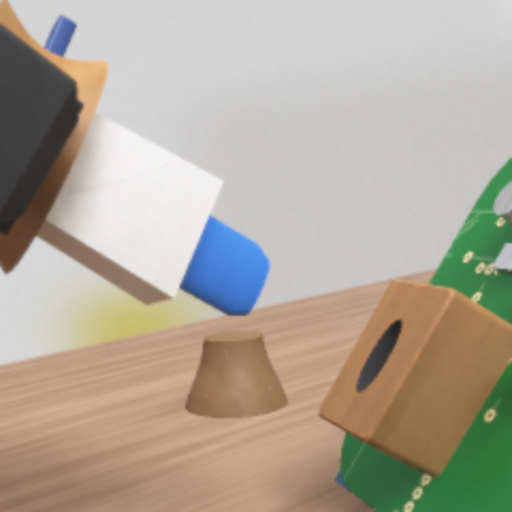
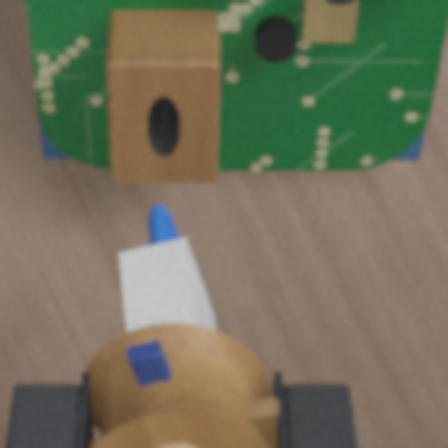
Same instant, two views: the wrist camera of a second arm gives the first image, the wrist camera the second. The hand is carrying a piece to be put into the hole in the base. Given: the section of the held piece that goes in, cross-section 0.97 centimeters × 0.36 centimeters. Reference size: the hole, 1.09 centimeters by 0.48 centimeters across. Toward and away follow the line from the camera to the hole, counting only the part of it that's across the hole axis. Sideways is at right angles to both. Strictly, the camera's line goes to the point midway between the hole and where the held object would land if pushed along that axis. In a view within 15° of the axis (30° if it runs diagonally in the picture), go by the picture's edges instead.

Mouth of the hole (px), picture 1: [378, 356]
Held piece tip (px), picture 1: [257, 288]
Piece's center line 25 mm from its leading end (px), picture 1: [84, 187]
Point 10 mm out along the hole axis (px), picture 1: [319, 322]
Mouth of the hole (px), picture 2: [164, 127]
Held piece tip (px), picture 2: [163, 224]
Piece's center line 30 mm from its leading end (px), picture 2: [177, 404]
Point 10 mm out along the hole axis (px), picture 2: [163, 174]
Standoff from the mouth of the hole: 20 mm
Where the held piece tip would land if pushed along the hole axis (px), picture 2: [165, 127]
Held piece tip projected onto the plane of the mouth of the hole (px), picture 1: [379, 356]
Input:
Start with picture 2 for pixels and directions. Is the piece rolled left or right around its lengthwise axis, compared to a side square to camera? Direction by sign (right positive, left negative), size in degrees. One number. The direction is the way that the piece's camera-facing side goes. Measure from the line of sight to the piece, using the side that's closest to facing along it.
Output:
-12
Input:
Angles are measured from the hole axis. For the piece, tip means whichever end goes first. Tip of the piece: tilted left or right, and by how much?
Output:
Left by 4°
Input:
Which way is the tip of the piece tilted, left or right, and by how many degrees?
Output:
Left, 4 degrees
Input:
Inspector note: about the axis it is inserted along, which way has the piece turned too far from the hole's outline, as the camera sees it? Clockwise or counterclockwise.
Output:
counterclockwise
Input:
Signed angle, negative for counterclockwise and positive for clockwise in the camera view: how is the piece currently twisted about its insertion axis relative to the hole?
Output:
-15°
